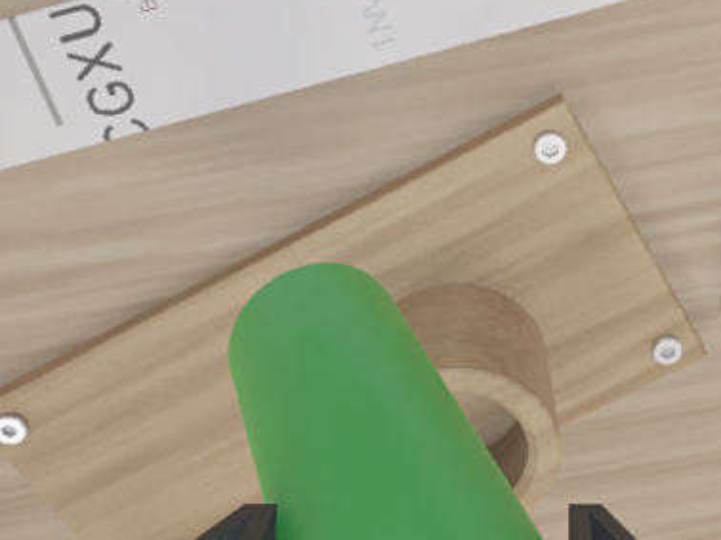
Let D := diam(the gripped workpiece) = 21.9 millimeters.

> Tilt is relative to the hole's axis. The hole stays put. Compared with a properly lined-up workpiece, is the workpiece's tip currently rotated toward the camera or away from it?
The tip is rotated 6.9° away from the camera.

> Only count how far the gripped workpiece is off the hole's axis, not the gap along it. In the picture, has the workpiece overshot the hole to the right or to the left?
It has overshot to the left.

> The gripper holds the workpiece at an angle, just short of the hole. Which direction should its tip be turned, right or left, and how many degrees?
Right, 18.6 degrees

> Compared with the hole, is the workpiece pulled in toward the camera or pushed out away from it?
Pulled in
